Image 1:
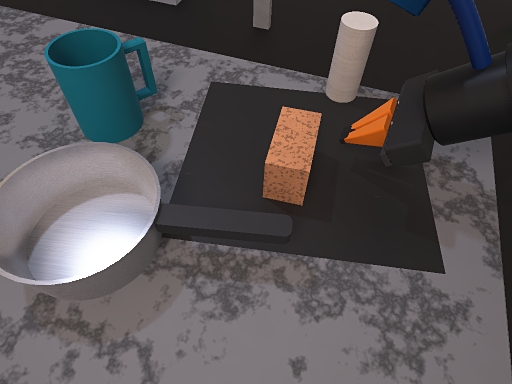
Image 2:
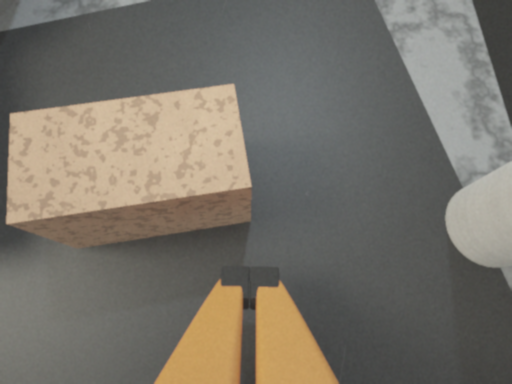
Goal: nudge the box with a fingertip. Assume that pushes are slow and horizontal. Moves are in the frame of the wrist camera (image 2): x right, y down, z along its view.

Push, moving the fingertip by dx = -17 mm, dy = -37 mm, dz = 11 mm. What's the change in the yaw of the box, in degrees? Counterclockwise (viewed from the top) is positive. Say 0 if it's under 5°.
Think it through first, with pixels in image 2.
The push goes from (250, 272) to (211, 181).
In image 2, it goes mostly up.
The center of mass is at (147, 174). Projected to the push's height, it's at (143, 170).
The push's line passes right of the center of mass.
Pushing up, right of the center of mass, turns it counterclockwise.
Answer: 14
